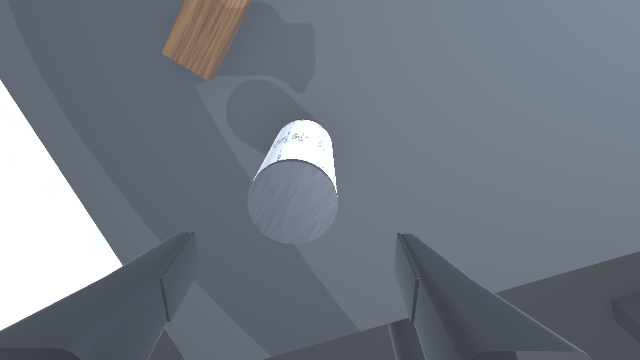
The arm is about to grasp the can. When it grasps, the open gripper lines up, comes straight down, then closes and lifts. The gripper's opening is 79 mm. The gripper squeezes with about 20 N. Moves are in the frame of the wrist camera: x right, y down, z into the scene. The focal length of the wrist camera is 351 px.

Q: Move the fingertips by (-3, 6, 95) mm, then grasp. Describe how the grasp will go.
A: It slips out as the fingers close.
